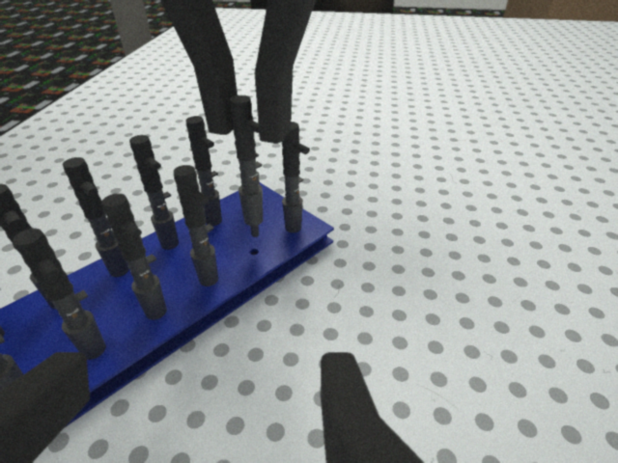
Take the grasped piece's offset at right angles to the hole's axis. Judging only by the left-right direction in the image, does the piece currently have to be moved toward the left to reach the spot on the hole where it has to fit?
Yes
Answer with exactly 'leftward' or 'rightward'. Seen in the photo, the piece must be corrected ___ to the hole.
leftward
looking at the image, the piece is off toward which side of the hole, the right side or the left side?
the right side
